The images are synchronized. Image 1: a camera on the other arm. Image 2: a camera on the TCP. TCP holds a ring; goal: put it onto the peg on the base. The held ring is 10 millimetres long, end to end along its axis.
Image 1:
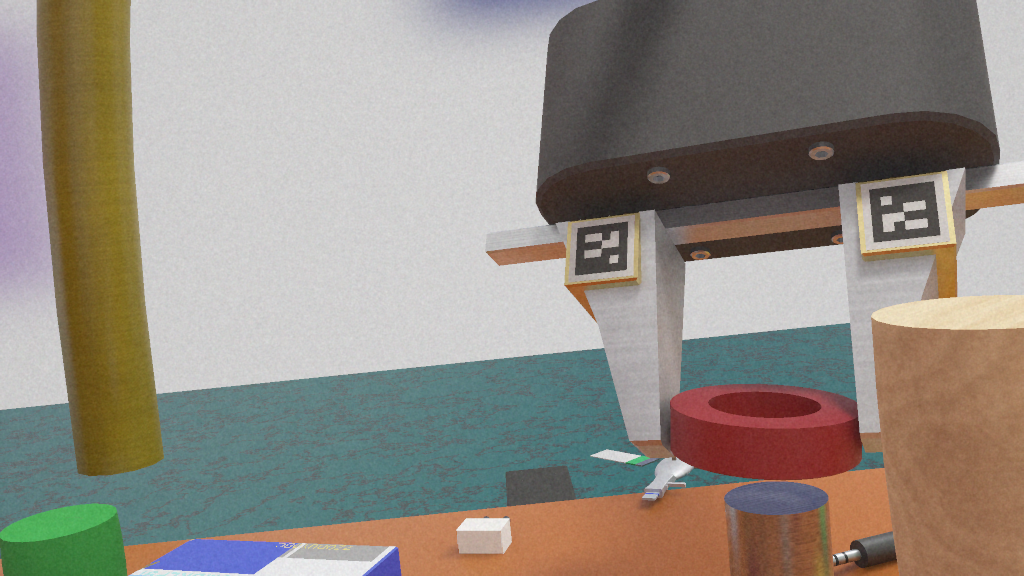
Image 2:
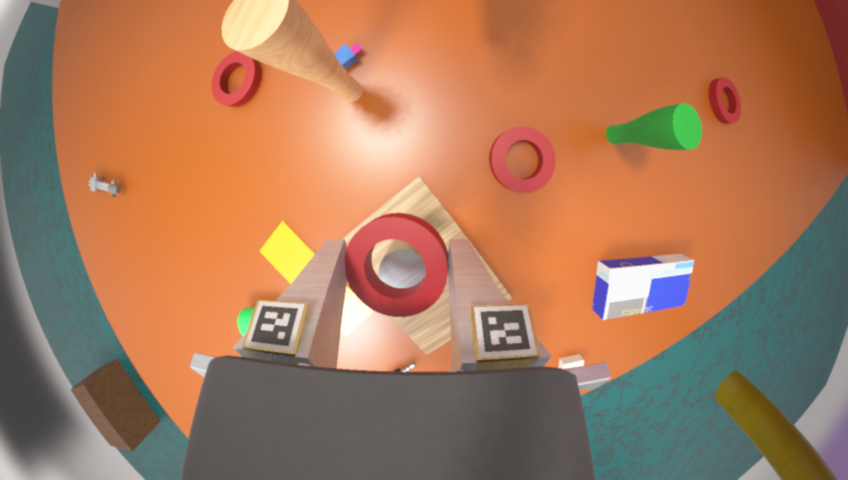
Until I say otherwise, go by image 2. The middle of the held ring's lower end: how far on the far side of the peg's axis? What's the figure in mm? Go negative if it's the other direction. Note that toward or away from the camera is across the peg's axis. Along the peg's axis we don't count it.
-9.3

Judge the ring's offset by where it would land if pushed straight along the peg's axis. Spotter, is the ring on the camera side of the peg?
Yes

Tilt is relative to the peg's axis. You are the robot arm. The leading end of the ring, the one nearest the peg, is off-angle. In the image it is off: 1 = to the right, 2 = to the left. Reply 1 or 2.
1

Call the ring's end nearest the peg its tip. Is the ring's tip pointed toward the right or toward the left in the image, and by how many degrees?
Toward the right, 4°

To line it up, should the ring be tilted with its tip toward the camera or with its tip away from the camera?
Tilt it 2° with its tip away from the camera.

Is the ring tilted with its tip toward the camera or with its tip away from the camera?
It's tilted 2° with its tip toward the camera.
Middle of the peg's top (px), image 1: (775, 497)
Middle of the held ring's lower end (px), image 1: (763, 451)
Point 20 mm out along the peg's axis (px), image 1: (768, 408)
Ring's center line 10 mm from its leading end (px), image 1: (763, 404)
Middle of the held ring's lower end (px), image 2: (399, 261)
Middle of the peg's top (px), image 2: (403, 273)
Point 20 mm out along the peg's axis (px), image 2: (397, 291)
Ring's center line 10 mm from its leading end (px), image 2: (394, 269)
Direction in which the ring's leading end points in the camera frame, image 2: [0.12, -0.25, 0.96]
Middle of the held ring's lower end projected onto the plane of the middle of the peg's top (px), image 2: (403, 252)
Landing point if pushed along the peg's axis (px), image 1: (768, 512)

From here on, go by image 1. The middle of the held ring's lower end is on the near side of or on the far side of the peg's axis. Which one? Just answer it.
Near side

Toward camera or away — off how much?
9.6 mm toward the camera.
